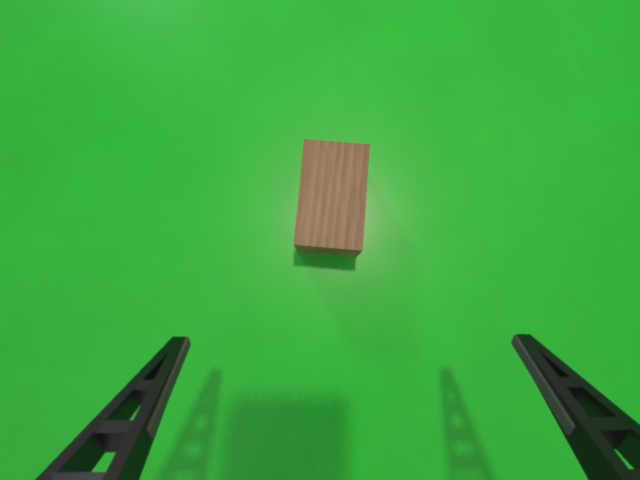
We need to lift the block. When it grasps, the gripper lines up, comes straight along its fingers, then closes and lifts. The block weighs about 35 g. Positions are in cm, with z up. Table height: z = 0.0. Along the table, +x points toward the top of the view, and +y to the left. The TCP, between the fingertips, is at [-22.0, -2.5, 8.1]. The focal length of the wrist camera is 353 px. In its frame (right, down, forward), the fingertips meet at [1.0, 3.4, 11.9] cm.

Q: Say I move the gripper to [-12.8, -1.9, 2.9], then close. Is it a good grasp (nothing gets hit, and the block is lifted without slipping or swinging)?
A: Yes.

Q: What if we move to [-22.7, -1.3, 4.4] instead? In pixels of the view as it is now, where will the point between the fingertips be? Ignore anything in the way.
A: [316, 347]

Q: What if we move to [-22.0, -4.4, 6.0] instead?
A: [395, 333]

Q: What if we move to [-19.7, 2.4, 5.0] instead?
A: [231, 277]

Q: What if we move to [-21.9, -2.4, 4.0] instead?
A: [342, 326]
